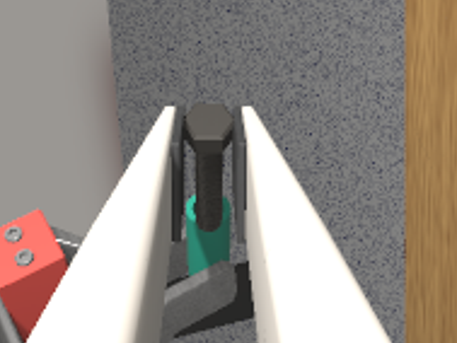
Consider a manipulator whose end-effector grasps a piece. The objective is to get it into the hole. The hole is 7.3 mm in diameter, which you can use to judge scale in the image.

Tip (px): (208, 221)
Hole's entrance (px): (208, 208)
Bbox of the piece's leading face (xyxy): [196, 211, 221, 232]
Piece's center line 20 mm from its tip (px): (209, 168)
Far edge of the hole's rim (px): (208, 196)
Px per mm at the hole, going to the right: 4.3
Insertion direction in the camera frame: [0.01, 0.75, 0.66]
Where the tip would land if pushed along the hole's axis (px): (209, 222)
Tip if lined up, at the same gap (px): (208, 206)

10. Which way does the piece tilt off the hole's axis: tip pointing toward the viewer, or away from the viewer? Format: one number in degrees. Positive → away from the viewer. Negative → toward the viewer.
+7

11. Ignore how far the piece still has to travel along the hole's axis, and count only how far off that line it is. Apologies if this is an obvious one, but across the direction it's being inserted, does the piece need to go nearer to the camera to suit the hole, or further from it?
further
